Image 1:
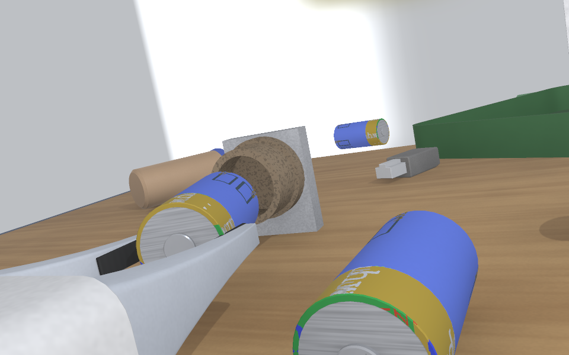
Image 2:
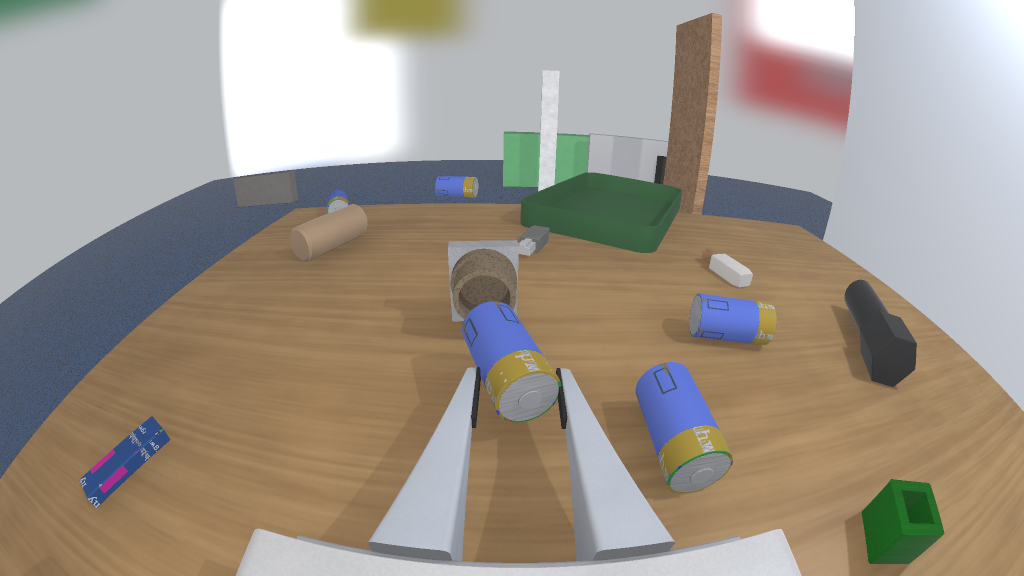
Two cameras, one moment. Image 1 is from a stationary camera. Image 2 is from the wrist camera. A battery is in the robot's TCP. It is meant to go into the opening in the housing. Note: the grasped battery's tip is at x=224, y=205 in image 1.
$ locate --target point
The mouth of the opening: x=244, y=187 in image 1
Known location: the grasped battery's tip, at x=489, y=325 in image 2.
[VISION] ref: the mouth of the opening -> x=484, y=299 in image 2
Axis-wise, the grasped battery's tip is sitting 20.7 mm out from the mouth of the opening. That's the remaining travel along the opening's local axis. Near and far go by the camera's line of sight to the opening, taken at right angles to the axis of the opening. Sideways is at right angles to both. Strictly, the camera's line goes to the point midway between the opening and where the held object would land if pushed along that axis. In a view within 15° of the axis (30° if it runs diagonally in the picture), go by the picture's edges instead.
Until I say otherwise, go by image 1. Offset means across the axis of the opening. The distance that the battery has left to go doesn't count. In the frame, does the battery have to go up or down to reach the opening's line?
It has to go up in the frame.
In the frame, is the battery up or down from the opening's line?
It's down from the line in the frame.
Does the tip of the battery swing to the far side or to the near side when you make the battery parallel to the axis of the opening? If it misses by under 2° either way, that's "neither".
Near side
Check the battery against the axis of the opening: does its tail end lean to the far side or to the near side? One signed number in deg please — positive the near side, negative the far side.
14
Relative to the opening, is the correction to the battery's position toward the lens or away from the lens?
Away from the lens
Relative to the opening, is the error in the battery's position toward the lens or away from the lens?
Toward the lens
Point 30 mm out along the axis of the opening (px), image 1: x=206, y=206
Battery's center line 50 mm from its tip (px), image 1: x=180, y=248
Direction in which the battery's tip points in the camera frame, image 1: [0.13, -0.18, 0.98]
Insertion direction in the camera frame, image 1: [0.38, -0.21, 0.90]
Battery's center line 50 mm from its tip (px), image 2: x=529, y=398
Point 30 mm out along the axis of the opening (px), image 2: x=485, y=332
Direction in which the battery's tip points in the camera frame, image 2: [-0.34, -0.46, 0.82]
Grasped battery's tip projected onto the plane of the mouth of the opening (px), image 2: x=488, y=302
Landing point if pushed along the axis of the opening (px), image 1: x=249, y=192
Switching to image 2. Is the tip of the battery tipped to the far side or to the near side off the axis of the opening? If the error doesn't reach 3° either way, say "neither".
neither
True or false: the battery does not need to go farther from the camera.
True
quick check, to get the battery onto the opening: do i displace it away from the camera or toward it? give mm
toward the camera, 2.3 mm
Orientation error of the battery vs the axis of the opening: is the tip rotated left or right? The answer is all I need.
Left
